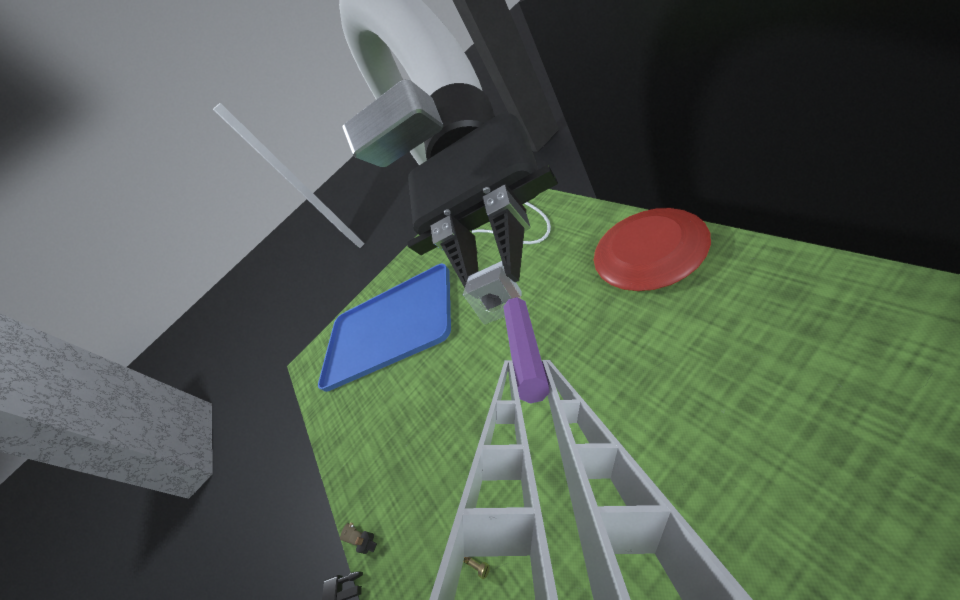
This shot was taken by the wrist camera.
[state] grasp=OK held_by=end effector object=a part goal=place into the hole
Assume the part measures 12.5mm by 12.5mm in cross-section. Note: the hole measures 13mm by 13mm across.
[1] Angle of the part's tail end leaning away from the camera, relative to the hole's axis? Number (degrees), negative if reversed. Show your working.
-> Tip at [515, 307]
50 mm back along its center line: [527, 363]
If it were straight, that would be at [508, 371]
The difference has a component of 9.6 px closer to the camera
At about 1.67 px/mm, that's 9.6 / 1.67 = 5.7 mm
Its tail end leans asin(5.7 / 50) = 7° that way, so its tip points farther from the camera
=> -7
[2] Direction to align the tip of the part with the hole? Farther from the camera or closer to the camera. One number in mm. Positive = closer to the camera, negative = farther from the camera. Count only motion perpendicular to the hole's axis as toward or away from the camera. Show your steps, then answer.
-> Tip at [515, 307], hole at [491, 303]
Gap along the axis ≈ 22.1 mm
Pushed straight in, it lands at [517, 287]
Its miss has a component of 20.0 px closer to the camera
Scale that way ≈ 1.36 px/mm
Offset = 20.0 / 1.36 = 14.7 mm
=> -14.7
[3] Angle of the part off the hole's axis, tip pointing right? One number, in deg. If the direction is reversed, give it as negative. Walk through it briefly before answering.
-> Tip at [515, 307]
50 mm back along its center line: [527, 363]
If it were straight, that would be at [508, 371]
The difference has a component of 17.5 px right
At about 2.29 px/mm, that's 17.5 / 2.29 = 7.6 mm
Its tail end leans asin(7.6 / 50) = 9° that way, so its tip points left
=> -9
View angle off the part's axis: 30°
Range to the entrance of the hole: 23.6 cm
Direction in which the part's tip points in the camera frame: [-0.02, -0.46, 0.89]
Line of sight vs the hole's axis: 35°
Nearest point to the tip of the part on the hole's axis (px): [486, 324]
